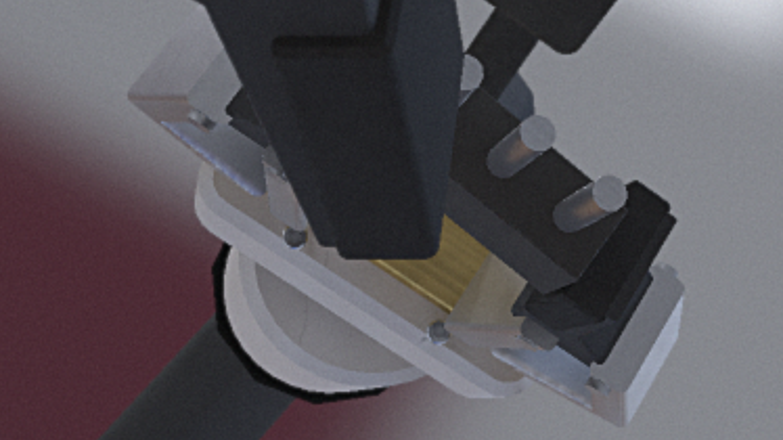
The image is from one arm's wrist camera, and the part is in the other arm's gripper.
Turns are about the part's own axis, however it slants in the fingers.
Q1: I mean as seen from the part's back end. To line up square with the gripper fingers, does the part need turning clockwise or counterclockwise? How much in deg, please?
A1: Clockwise, 5°

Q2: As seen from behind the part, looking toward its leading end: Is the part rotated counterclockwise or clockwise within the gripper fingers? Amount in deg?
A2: Counterclockwise, 5°
